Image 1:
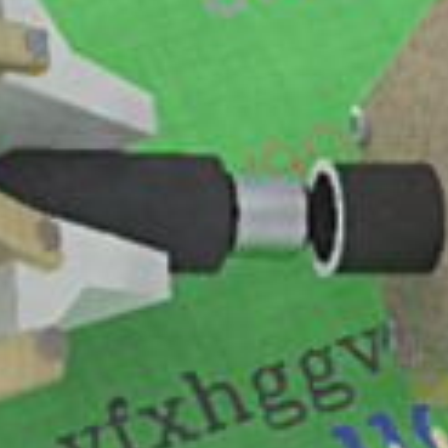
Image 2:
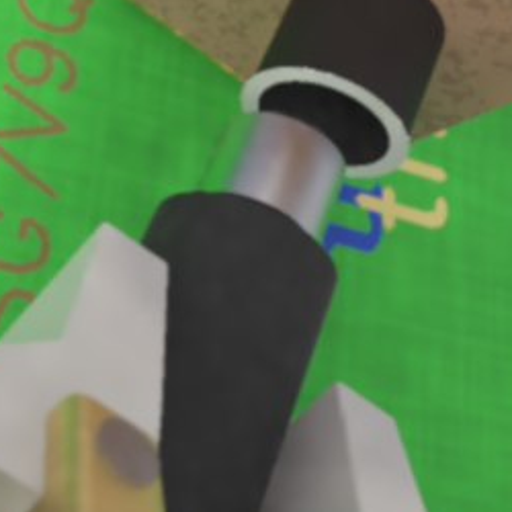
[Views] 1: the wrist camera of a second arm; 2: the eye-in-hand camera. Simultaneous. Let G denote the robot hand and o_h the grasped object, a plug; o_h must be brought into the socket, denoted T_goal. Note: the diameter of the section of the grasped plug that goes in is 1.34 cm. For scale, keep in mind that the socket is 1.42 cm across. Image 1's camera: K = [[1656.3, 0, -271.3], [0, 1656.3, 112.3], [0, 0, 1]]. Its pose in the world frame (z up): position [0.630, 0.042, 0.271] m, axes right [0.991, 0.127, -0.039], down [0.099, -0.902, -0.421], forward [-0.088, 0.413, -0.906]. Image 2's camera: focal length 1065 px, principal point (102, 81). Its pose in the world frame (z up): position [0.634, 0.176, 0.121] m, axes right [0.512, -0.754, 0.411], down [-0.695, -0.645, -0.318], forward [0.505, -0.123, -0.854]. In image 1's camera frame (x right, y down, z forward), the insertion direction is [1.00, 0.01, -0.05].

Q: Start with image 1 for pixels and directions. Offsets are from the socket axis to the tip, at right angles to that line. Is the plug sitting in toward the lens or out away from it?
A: out

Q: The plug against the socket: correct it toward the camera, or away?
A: toward the camera

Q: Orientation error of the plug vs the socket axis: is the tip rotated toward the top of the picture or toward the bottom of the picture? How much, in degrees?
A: 1° down

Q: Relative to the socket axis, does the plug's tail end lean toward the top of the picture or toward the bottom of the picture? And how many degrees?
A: 1° up

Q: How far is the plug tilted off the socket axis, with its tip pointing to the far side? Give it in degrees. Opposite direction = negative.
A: 3

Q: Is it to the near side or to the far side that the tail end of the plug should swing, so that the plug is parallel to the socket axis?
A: far side
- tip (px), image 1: (304, 216)
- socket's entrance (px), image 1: (323, 217)
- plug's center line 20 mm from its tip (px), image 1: (173, 213)
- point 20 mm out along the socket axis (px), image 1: (189, 216)
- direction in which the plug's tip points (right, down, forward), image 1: [1.00, 0.03, 0.01]
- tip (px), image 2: (288, 139)
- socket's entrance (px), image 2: (322, 124)
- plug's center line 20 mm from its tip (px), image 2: (221, 302)
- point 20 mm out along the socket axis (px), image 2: (251, 290)
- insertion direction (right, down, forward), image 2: [0.43, -0.76, 0.49]
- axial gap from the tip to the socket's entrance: 1.8 mm
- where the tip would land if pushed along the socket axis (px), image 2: (294, 126)
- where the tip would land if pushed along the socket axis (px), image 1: (316, 216)

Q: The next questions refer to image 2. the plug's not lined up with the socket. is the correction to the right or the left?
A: to the right
